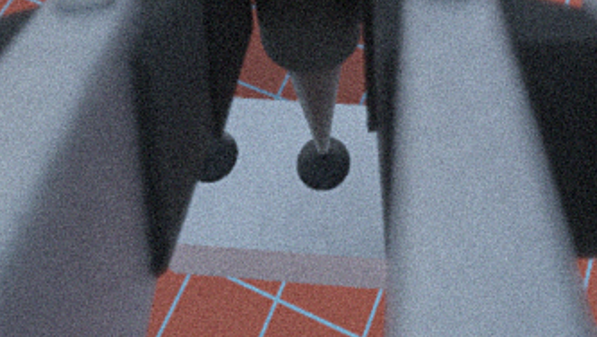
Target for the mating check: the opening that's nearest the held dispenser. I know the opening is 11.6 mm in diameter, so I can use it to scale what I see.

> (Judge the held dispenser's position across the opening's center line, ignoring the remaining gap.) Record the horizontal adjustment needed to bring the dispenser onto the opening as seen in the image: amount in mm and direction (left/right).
0.7 mm left
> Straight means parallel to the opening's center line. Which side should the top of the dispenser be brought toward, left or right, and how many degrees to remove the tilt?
Left, 5.1°
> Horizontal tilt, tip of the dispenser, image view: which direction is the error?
Left
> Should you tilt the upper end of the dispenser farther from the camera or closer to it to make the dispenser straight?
closer
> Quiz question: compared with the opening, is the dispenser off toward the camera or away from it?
Toward it
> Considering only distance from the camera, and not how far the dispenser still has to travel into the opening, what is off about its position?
It is too close to the camera
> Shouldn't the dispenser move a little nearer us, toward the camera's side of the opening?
No
